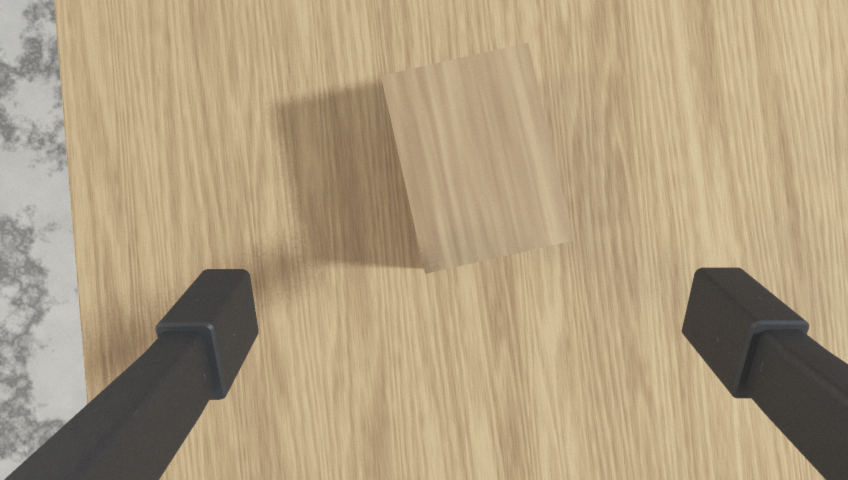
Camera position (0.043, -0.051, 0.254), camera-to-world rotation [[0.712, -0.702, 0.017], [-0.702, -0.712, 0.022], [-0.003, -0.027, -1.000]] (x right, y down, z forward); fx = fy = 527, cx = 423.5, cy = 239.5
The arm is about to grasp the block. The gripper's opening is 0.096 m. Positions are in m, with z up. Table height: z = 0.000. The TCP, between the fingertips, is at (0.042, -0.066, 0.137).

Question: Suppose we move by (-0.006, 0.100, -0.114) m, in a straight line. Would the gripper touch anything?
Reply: Yes

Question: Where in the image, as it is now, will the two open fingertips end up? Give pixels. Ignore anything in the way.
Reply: (172, 127) and (388, 126)

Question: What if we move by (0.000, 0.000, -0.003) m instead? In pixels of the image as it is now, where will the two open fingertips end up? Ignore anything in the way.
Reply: (258, 301) and (681, 300)

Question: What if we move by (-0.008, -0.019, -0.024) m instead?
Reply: (311, 368) and (671, 367)

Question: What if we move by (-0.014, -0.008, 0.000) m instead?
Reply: (234, 371) and (667, 370)

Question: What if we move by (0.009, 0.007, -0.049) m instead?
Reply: (311, 253) and (615, 252)

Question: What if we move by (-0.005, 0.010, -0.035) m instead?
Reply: (258, 278) and (589, 277)

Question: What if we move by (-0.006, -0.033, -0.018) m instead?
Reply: (352, 405) and (730, 405)

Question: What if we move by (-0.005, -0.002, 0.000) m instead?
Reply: (246, 325) and (678, 324)
